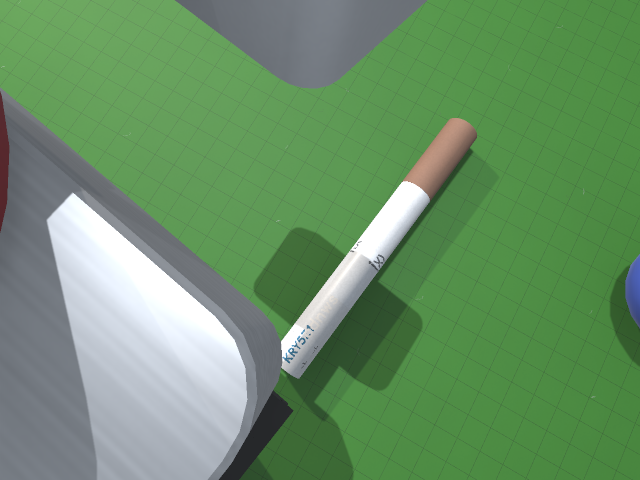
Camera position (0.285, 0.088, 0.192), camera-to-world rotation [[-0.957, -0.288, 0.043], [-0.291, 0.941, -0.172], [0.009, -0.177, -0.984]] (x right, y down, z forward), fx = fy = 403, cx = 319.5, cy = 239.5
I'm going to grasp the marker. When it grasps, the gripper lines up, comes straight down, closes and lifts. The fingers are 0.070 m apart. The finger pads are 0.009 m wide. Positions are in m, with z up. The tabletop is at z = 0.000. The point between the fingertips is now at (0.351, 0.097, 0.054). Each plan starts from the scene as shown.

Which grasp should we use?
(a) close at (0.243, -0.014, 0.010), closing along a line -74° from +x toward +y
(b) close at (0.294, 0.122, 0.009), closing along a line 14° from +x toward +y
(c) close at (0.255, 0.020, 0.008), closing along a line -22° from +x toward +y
(c)
